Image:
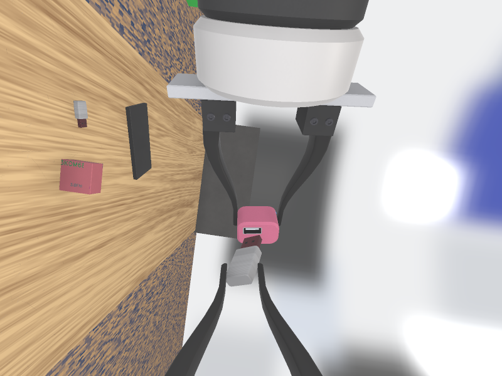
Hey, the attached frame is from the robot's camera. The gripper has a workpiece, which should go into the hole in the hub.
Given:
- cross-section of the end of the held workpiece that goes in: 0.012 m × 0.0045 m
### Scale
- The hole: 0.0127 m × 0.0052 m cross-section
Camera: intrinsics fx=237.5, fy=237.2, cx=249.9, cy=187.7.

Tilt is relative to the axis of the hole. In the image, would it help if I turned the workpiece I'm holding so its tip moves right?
No
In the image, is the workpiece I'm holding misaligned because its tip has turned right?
Yes
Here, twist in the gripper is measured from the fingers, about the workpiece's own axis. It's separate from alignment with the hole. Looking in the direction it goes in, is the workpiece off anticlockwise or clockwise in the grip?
anticlockwise
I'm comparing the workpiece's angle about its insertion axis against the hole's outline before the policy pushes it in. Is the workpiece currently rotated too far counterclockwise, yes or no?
Yes.
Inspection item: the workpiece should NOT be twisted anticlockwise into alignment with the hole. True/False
True
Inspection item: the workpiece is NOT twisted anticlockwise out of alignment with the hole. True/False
False
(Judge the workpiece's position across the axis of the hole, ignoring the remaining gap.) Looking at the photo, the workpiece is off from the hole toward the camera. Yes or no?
Yes
